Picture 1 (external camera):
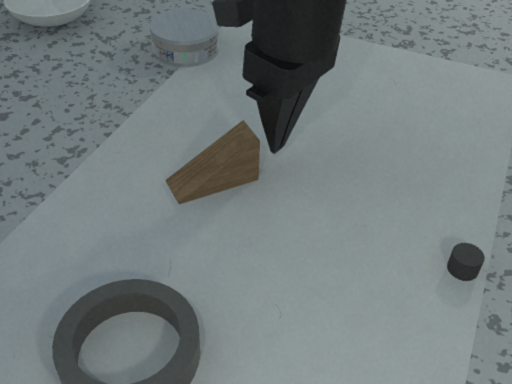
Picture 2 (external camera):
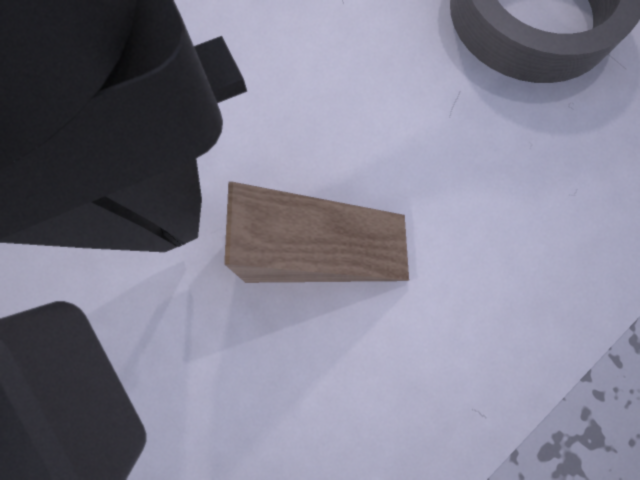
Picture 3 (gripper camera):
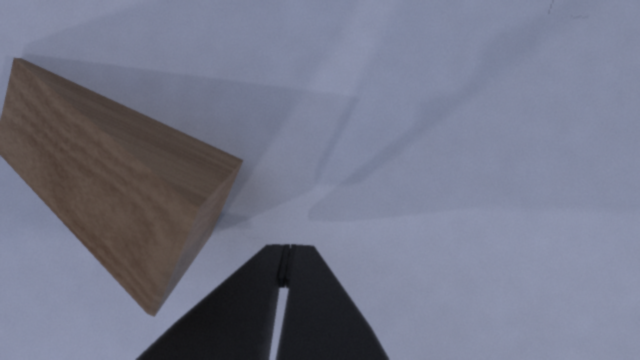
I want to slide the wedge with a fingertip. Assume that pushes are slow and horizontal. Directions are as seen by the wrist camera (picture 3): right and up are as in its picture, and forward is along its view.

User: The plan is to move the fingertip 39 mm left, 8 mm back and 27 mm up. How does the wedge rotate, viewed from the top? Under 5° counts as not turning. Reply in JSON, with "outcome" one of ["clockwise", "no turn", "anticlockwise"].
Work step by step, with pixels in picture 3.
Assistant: The push goes from (290, 248) to (170, 171).
In picture 3, it goes mostly left.
The center of mass is at (131, 180).
The push's line passes above the center of mass.
Pushing left, above the center of mass, turns it counterclockwise.
Answer: {"outcome": "anticlockwise"}
